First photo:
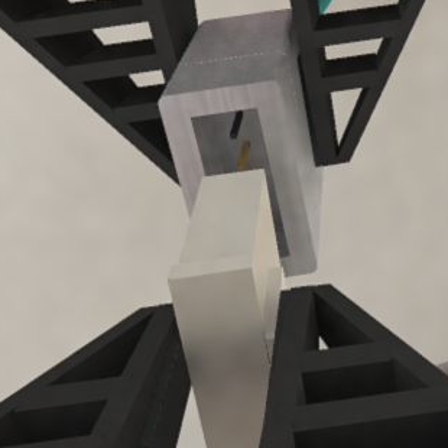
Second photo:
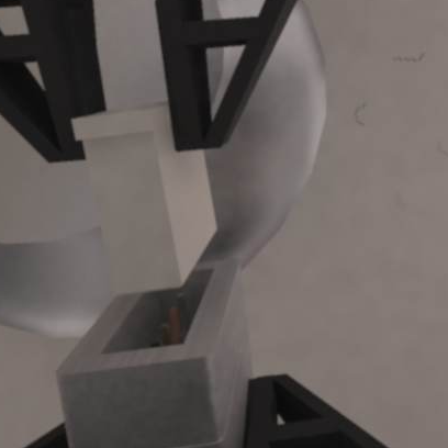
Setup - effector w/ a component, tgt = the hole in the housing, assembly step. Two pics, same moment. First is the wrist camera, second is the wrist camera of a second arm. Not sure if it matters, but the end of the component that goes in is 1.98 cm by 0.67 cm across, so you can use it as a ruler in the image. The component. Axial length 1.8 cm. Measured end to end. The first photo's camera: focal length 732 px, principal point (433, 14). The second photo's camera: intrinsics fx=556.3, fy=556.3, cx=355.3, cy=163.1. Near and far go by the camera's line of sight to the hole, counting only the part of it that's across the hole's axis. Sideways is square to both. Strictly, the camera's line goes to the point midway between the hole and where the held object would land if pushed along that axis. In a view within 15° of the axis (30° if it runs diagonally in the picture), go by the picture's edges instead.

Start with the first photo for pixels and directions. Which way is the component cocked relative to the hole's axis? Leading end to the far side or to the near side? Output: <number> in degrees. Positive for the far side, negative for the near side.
+1
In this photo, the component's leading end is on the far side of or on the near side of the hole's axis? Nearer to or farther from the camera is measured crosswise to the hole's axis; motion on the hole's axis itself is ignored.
Far side
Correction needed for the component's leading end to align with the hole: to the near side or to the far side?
Near side
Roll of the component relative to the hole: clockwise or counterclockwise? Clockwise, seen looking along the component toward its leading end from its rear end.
Clockwise
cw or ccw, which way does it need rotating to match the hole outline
ccw
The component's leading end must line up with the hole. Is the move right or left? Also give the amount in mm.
Left, 1.9 mm
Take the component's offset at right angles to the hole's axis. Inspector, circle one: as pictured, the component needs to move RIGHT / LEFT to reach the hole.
Left
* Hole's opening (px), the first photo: (242, 189)
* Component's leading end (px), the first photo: (247, 245)
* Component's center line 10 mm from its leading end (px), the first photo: (238, 306)
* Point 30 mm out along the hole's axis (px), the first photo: (190, 405)
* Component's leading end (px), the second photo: (174, 259)
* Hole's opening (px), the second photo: (167, 304)
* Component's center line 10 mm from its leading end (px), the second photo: (158, 177)
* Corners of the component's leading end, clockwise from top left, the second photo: (167, 238), (217, 231), (182, 288), (115, 297)
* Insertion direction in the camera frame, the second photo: [0.08, 0.98, 0.16]
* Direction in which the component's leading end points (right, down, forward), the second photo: [0.12, 0.98, 0.18]
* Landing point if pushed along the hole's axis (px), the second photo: (177, 285)
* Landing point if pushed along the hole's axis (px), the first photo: (250, 228)
